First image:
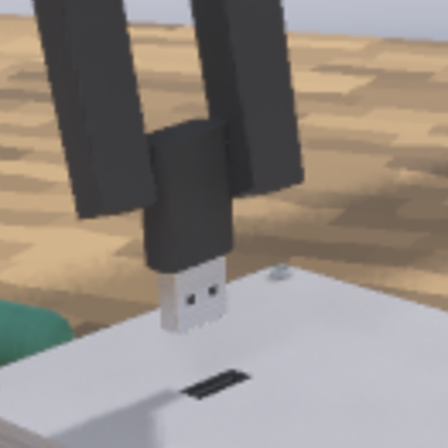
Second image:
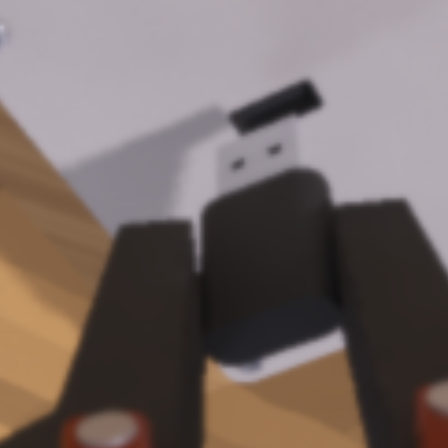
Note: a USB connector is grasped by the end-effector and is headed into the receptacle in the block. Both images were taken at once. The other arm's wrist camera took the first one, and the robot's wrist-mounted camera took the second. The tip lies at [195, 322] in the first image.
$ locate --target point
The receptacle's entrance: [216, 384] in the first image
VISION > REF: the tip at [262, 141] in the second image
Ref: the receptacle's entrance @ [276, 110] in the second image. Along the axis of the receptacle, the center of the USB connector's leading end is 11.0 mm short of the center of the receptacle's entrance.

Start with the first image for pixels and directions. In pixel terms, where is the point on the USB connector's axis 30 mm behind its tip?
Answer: [184, 157]

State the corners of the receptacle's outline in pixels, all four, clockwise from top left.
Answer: [181, 391], [231, 370], [250, 376], [200, 398]

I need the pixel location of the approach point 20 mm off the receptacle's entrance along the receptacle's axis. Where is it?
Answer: [210, 276]

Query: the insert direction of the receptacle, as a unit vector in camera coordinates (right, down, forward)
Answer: [0.02, 0.94, 0.35]

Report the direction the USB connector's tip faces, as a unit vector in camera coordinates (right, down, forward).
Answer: [0.02, 0.92, 0.39]

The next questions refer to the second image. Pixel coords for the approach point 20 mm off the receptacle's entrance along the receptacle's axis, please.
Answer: [284, 200]

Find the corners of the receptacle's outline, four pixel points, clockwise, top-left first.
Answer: [230, 115], [307, 80], [322, 104], [245, 138]

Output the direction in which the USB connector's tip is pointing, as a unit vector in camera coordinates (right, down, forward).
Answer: [-0.02, -0.71, 0.70]

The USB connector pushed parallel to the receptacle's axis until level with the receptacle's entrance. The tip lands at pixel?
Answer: [258, 94]

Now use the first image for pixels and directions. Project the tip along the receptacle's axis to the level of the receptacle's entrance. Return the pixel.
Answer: [198, 380]

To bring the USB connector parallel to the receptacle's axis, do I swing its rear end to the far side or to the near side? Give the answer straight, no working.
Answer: far side

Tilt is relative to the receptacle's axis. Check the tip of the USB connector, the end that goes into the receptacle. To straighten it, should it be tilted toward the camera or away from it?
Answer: Toward the camera

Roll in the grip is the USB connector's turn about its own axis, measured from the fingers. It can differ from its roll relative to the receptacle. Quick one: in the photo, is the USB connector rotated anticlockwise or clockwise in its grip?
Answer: It's rotated anticlockwise in its grip.

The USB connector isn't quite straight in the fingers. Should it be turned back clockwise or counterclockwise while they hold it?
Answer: It should be turned back clockwise, 23 degrees.

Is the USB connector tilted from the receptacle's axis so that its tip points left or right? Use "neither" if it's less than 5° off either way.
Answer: neither

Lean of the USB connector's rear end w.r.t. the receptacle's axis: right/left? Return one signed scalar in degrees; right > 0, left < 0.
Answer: -1

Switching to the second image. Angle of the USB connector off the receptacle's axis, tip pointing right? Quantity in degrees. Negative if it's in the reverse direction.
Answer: +1
